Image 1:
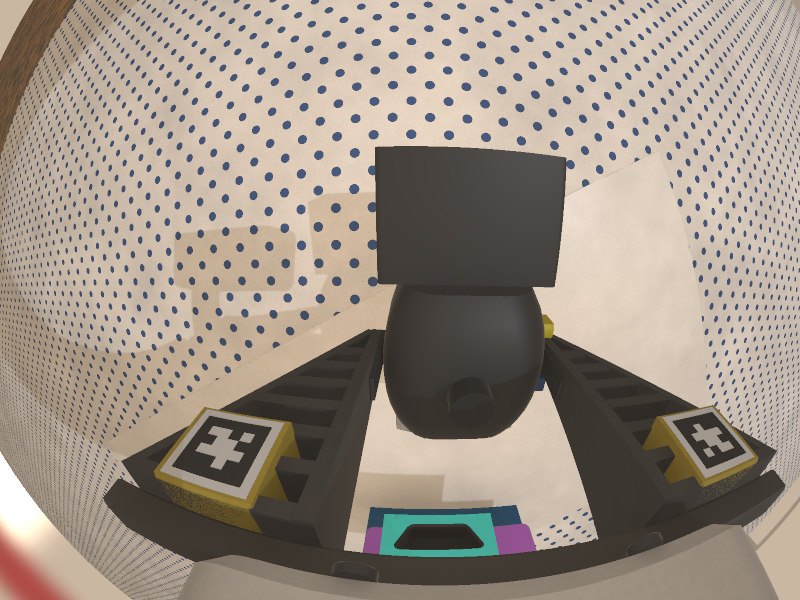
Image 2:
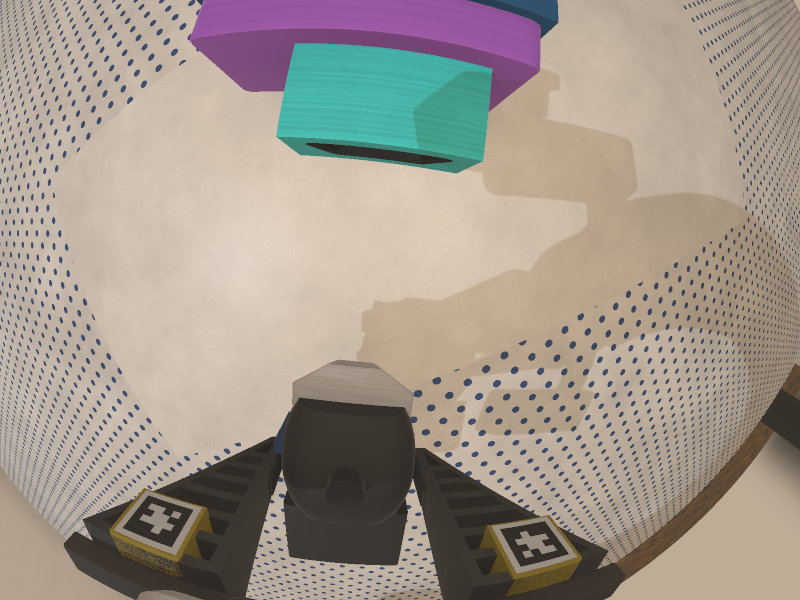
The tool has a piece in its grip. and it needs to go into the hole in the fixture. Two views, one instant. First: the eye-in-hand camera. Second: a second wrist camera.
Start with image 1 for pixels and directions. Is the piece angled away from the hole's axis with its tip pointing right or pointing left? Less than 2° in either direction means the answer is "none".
none
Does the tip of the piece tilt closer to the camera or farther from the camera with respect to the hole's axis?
farther
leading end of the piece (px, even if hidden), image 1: (451, 429)
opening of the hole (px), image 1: (438, 536)
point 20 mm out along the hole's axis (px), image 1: (442, 509)
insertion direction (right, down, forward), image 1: [0.00, 0.98, 0.22]
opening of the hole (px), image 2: (379, 154)
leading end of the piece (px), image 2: (355, 363)
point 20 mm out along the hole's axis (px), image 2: (369, 224)
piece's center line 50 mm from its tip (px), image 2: (346, 490)
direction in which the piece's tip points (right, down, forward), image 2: [0.11, -0.99, -0.10]
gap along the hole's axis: 62 mm
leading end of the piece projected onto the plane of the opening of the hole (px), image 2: (378, 154)
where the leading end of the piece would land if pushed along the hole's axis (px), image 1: (439, 536)
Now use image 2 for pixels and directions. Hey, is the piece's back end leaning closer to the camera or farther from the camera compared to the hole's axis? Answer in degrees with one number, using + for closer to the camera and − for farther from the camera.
9
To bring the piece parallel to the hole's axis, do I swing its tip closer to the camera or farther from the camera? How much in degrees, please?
closer, 9°
